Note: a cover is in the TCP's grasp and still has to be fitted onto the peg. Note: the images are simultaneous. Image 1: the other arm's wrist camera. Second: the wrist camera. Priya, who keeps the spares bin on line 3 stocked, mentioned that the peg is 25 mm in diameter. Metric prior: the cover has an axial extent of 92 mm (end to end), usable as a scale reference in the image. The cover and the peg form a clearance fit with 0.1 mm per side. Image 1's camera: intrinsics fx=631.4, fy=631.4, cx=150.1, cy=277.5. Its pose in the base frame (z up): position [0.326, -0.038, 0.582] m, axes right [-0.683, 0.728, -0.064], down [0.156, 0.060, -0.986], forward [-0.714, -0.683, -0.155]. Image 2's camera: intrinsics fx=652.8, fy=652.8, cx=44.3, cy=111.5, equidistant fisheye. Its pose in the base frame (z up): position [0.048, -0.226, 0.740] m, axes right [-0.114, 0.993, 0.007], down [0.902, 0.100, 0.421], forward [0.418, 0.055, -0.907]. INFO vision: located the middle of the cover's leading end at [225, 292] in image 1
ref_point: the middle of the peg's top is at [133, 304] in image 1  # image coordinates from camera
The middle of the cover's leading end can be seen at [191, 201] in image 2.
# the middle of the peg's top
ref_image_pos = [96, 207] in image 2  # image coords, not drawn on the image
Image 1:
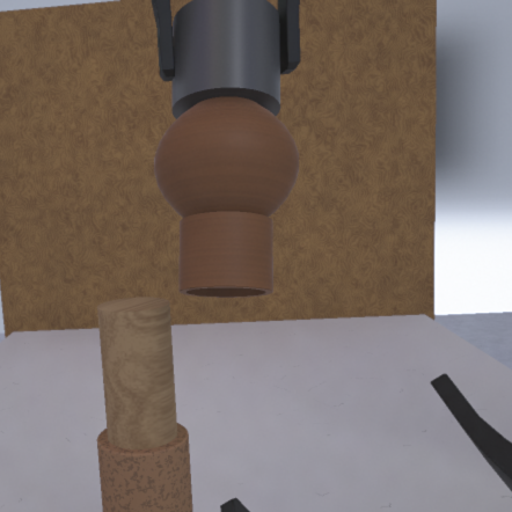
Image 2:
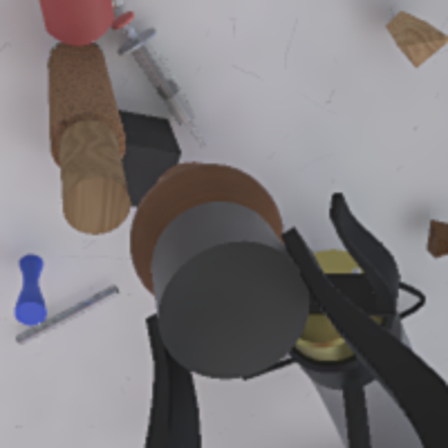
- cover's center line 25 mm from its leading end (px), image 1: [225, 215]
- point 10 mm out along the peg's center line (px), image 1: [131, 275]
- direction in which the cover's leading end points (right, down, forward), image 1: [-0.02, 0.99, -0.14]
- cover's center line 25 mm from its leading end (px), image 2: [200, 223]
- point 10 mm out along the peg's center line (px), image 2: [98, 222]
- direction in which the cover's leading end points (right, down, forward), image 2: [0.10, -0.15, 0.98]
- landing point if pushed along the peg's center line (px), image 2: [188, 194]
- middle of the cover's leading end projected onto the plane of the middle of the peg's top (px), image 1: [226, 308]

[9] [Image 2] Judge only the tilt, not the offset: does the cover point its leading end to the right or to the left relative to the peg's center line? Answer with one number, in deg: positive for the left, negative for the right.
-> -2

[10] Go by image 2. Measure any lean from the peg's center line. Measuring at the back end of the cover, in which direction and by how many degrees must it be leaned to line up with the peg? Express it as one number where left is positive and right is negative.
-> -2°

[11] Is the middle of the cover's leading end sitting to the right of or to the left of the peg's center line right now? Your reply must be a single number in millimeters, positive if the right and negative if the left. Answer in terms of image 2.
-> 33.9

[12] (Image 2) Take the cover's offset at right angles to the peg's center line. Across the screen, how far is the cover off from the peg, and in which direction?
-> 33.9 mm to the right

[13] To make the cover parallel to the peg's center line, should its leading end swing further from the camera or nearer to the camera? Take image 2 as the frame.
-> nearer

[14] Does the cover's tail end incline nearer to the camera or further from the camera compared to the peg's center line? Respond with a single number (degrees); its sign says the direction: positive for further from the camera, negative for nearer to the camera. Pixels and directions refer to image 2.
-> -17

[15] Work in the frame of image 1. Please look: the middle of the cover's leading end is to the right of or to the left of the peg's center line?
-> right

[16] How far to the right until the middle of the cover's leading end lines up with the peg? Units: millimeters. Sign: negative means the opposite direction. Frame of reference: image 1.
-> -30.6
